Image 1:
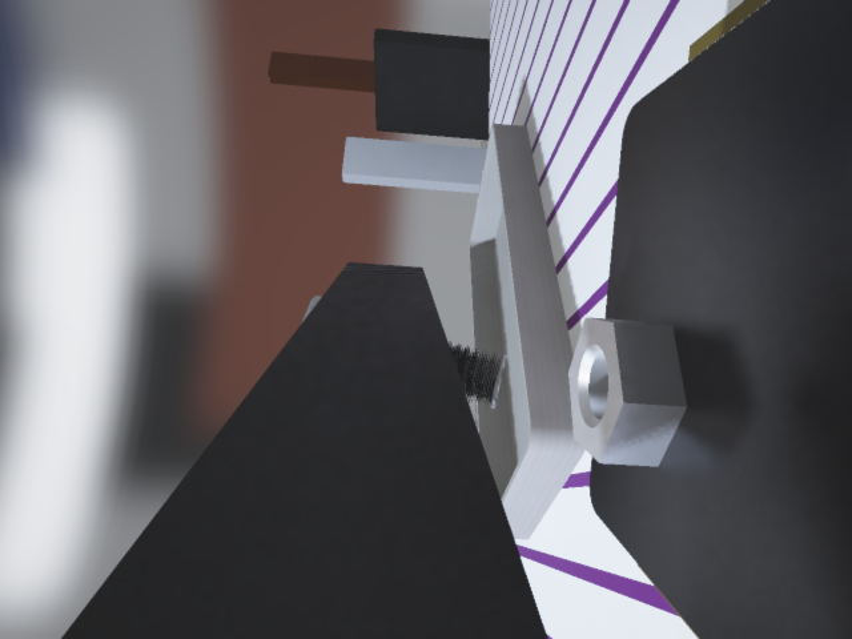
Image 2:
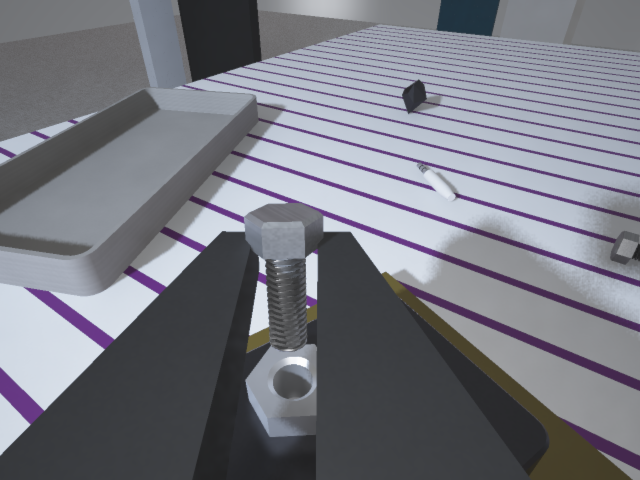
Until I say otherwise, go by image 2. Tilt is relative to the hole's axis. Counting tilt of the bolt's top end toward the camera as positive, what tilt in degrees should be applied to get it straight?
15°
